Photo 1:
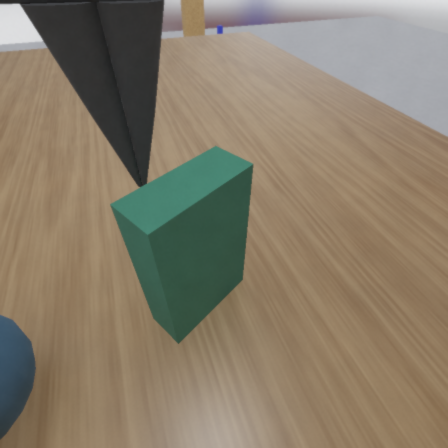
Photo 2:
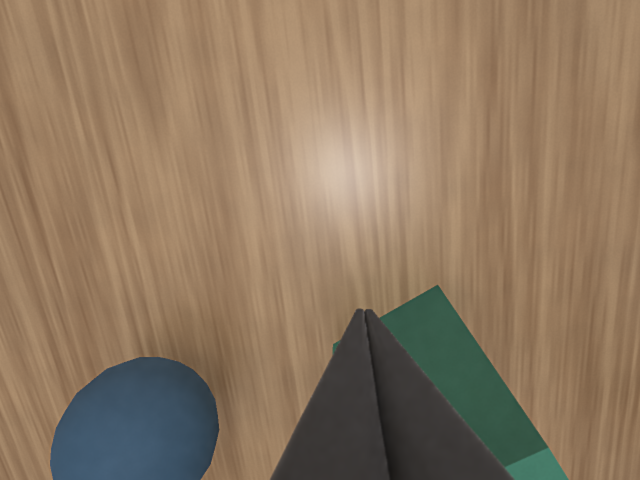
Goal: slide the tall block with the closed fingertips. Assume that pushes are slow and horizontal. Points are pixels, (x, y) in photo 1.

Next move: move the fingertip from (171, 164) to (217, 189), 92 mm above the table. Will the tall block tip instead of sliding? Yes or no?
Yes
